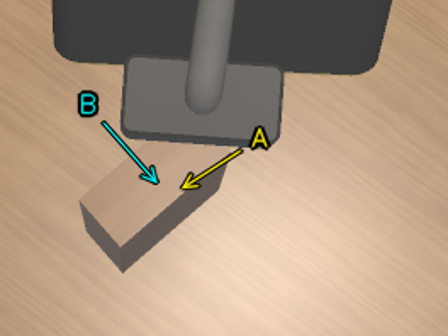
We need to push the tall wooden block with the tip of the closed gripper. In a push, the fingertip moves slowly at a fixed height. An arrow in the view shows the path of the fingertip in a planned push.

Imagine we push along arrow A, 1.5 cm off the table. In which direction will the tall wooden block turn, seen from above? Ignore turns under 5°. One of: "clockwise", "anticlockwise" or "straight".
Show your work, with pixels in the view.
The push goes from (240, 150) to (183, 187).
In the view, it goes mostly left.
The center of mass is at (153, 194). Projected to the push's height, it's at (153, 206).
The push's line passes through the center of mass.
Pushing left, through the center of mass, slides it with almost no turn.
Answer: straight
